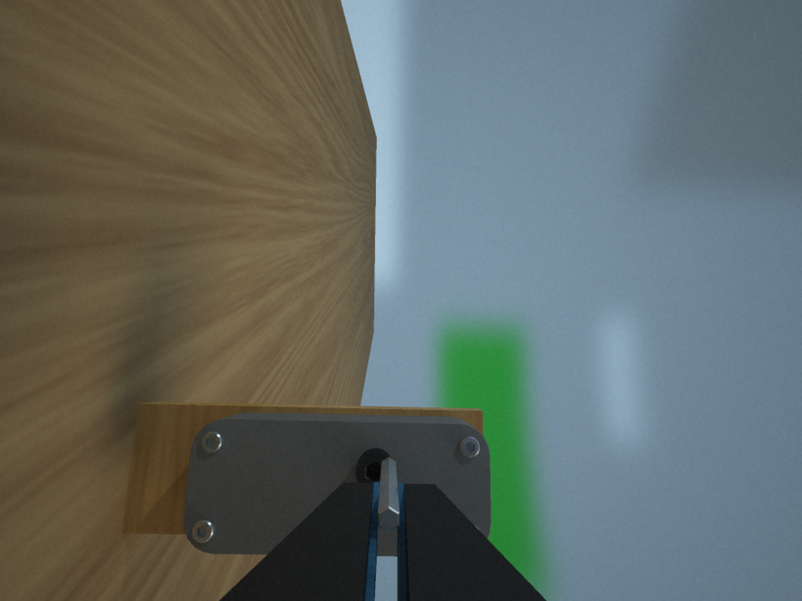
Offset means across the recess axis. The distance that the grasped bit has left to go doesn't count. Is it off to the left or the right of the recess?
right
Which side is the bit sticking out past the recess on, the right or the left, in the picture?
right
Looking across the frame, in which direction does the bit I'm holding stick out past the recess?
To the right.
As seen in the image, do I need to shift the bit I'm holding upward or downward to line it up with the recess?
downward
